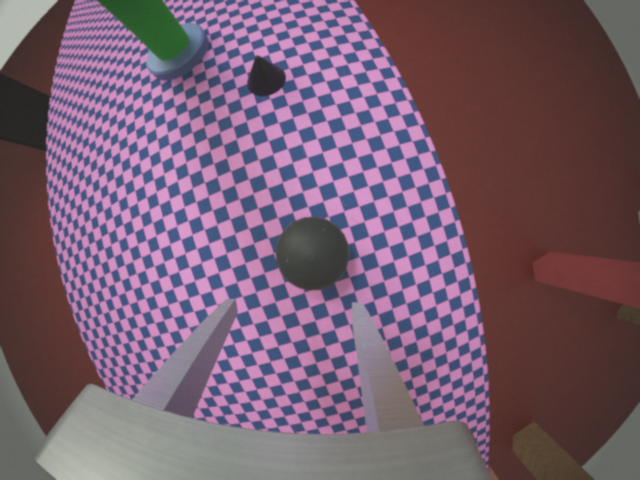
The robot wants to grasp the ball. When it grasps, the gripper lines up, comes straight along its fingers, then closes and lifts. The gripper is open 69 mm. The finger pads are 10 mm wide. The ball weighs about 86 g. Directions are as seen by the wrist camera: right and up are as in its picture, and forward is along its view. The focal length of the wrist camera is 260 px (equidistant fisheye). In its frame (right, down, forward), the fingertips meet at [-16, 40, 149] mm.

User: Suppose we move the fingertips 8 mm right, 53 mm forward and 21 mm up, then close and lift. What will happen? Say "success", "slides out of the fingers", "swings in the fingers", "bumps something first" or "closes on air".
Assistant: slides out of the fingers

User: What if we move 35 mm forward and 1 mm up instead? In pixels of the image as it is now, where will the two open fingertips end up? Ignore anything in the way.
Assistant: [251, 292] and [346, 294]

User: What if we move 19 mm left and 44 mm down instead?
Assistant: [215, 366] and [319, 374]
